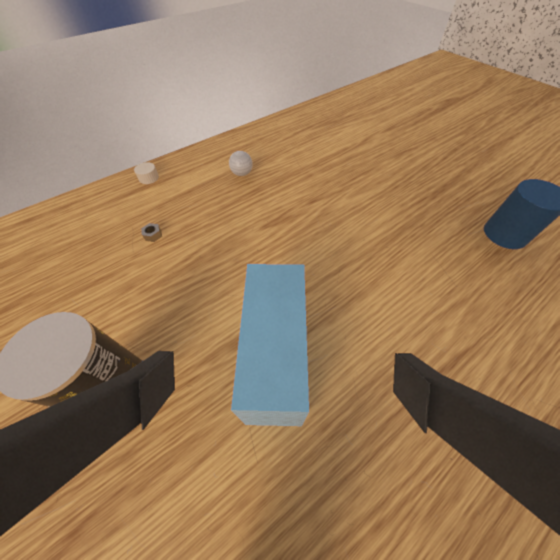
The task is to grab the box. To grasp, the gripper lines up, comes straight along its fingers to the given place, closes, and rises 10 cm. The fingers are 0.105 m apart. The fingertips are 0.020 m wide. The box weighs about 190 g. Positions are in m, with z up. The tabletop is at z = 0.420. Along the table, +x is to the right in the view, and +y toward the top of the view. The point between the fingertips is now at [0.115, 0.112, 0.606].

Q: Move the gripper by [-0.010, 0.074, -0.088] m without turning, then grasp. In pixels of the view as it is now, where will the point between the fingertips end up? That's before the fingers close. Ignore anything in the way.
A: [271, 314]

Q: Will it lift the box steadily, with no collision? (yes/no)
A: yes

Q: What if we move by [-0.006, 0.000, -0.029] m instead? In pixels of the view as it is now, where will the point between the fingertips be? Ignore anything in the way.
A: [272, 385]

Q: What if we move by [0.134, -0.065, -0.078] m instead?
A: [514, 521]
